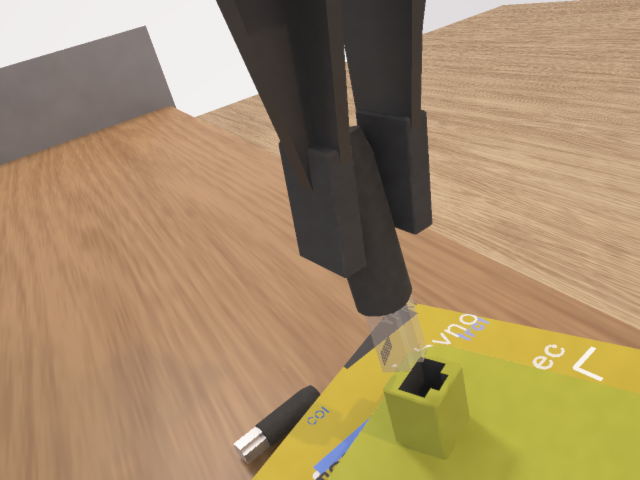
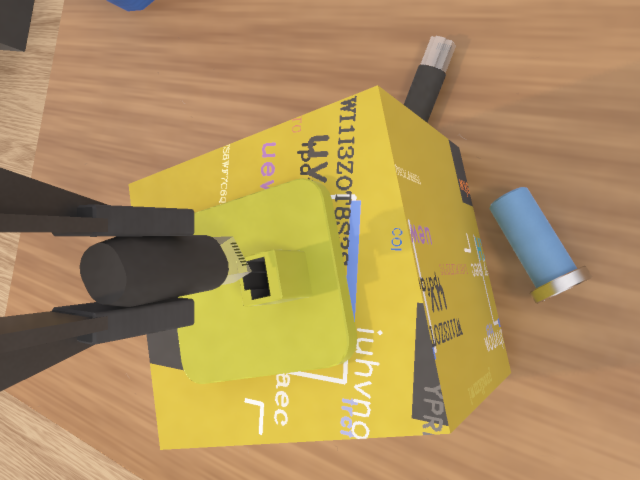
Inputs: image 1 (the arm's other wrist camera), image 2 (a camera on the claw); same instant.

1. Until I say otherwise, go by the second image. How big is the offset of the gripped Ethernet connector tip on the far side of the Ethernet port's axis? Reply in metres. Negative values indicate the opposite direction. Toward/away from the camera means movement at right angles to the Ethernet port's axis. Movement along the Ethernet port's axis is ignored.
0.0007
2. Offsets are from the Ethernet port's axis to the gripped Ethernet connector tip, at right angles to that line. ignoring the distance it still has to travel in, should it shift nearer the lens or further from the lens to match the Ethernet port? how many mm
nearer the lens, 0.7 mm
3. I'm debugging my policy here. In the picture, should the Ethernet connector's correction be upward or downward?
Downward
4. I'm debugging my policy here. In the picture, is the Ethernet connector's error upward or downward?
Upward
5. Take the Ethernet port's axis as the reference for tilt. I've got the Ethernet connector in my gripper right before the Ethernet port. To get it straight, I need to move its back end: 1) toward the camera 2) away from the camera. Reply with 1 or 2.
2
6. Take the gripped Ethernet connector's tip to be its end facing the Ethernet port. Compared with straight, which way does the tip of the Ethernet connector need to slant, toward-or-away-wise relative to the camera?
Toward the camera
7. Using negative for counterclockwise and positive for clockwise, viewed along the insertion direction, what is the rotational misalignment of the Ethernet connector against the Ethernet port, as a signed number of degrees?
-18°
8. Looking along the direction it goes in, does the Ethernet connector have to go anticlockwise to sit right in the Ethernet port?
No
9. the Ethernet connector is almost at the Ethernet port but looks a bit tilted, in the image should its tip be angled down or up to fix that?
its tip should be angled down.
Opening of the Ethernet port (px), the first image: (422, 376)
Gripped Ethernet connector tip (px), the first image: (402, 357)
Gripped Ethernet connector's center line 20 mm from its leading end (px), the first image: (379, 280)
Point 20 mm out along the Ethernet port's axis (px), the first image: (409, 312)
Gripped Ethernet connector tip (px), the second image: (234, 259)
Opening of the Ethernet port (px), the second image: (258, 278)
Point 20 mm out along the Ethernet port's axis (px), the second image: (215, 279)
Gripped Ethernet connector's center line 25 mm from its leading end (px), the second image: (185, 264)
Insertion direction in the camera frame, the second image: [0.49, 0.06, 0.87]
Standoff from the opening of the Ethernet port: 0.0110 m
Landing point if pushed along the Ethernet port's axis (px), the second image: (256, 259)
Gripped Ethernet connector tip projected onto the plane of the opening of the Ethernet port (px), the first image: (410, 391)
